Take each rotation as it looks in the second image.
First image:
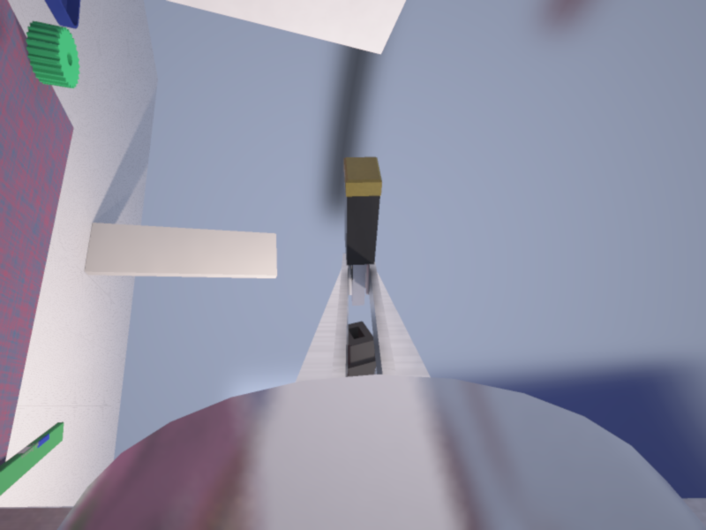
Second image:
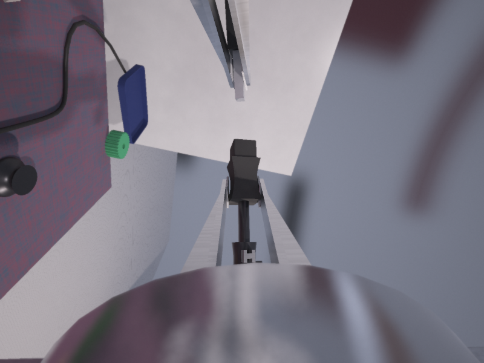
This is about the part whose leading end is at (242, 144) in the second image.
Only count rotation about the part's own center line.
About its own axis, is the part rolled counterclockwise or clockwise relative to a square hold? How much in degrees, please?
11° clockwise
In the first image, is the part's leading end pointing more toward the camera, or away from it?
toward
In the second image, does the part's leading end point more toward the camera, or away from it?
away
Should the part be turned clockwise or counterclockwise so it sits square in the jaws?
counterclockwise
